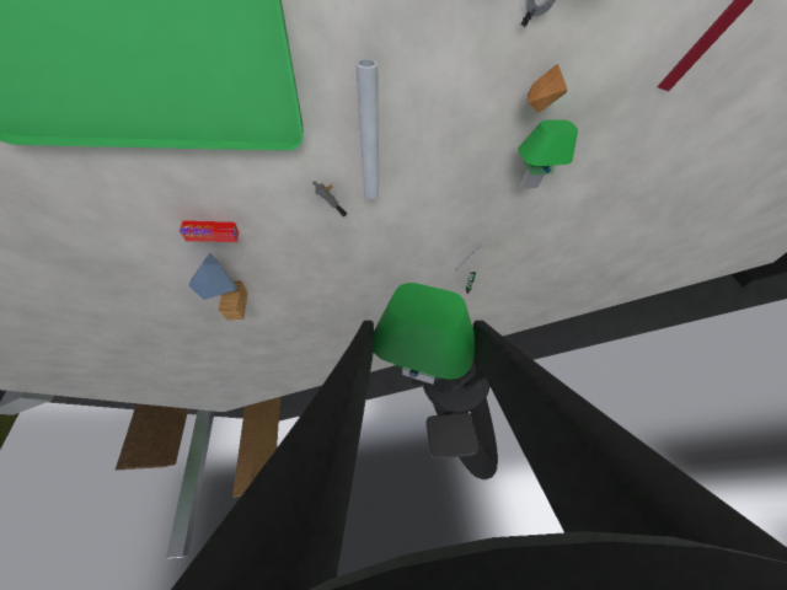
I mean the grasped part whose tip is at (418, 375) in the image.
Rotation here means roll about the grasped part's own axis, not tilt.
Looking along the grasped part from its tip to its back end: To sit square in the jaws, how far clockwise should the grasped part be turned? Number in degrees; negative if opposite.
19
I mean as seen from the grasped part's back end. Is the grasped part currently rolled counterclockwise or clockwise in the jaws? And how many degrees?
clockwise, 19 degrees
